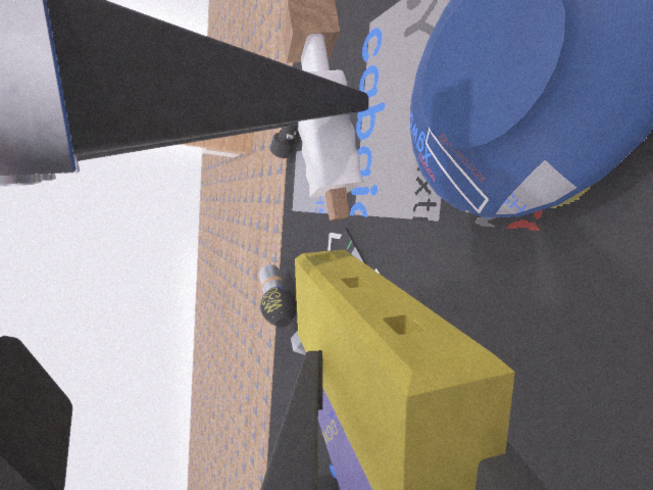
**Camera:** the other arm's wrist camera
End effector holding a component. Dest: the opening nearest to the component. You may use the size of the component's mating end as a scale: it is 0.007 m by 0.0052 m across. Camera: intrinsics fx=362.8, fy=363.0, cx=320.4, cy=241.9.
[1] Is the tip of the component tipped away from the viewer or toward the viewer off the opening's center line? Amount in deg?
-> 14.3 degrees toward

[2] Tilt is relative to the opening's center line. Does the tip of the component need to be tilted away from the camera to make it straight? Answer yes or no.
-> yes

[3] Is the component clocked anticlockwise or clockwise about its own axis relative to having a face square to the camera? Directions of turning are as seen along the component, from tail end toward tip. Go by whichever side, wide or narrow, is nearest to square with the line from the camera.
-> Anticlockwise

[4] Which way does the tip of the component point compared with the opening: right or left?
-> Right

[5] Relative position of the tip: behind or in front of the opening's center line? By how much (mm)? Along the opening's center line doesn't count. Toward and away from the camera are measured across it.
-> 1 mm in front

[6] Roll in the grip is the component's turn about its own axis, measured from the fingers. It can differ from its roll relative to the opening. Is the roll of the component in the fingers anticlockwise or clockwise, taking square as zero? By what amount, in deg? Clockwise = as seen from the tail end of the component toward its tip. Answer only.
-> 19.4 degrees clockwise

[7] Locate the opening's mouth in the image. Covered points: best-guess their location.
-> [326, 256]

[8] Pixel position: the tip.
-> [339, 218]

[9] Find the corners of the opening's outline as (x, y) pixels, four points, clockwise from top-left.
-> [314, 254], [330, 252], [338, 258], [321, 260]

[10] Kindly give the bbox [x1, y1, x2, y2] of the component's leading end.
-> [329, 215, 350, 220]

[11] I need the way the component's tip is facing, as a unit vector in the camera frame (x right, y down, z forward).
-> [0.16, 0.99, -0.01]

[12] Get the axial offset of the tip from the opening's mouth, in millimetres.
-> 13

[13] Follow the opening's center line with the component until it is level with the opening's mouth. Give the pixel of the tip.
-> [340, 256]

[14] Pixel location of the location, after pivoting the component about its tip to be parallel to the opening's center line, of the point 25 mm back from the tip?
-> [338, 135]

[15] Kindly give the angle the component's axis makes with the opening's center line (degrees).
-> 16.5
